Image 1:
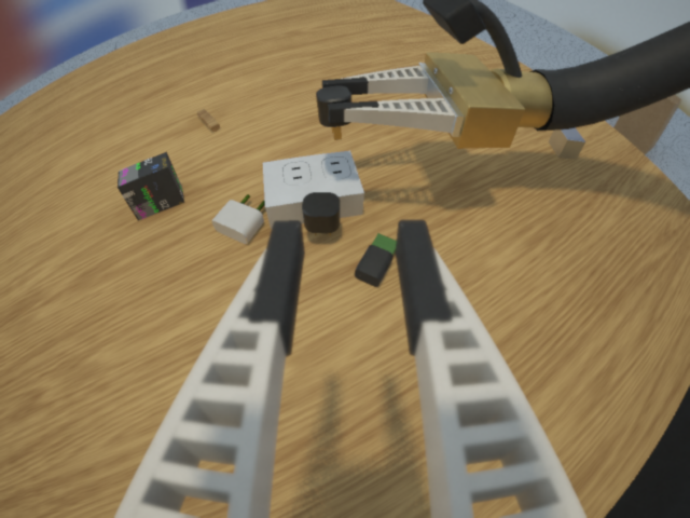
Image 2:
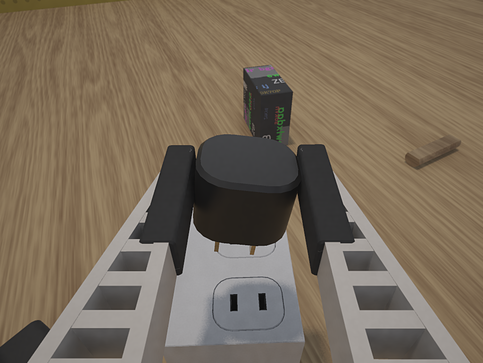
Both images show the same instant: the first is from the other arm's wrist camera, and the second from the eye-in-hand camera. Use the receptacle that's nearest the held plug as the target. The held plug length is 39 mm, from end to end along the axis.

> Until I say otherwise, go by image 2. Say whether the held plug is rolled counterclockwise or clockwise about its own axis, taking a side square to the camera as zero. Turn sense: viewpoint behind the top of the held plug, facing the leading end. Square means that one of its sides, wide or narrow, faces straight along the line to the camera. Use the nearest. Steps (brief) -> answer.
Across its leading end, its midline runs from (214, 245) to (253, 248)
Square to the camera, that would run from (214, 243) to (253, 250)
So it's rolled about 6° counterclockwise
=> counterclockwise
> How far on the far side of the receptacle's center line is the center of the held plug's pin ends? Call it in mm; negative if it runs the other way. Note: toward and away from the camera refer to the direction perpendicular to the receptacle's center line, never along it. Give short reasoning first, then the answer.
Image 2: leading end at (234, 247), receptacle at (248, 302)
Image 1: leading end at (336, 136), receptacle at (336, 167)
Let g be the gap along the axis, d the offset away from image 2's camera, and s the offset to the right in image 2
s ≈ -5.1 mm
In image 2 it looks 18.6 mm out along the axis: 0.48 g + 0.88 d + 0.03 s = 18.6
In image 1 it looks 26.4 mm out along the axis: 0.75 g - 0.1 d + 0.66 s = 26.4
Solving: g = 39.6 mm, d = -0.3 mm
=> -0.3
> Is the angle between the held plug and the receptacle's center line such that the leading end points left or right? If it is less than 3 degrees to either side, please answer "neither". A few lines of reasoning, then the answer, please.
Leading end at (234, 247)
30 mm back along its center line: (245, 183)
If it were straight, that would be at (231, 185)
The difference has a component of 14.0 px right
At about 3.29 px/mm, that's 14.0 / 3.29 = 4.3 mm
Its top leans asin(4.3 / 30) = 8° that way, so its leading end points left
=> left
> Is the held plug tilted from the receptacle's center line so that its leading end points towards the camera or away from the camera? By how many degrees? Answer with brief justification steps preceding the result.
If it were straight, the held plug would be seen about 37° from end-on
It's seen about 40° from end-on
Its top leans 40 - 37 = 3° away from the camera, so its leading end points towards the camera
=> towards, 3 degrees
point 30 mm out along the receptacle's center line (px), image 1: (335, 141)
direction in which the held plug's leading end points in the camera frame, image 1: [0.06, 0.66, 0.75]
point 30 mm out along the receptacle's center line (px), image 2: (248, 262)
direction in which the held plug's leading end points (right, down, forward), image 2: [-0.13, 0.77, 0.62]
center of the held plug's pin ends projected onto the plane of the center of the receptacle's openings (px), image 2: (236, 302)
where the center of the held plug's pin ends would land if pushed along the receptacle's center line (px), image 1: (337, 171)
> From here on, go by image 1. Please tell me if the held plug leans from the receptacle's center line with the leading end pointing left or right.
right
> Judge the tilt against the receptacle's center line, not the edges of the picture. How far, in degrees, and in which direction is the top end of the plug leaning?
4° to the left
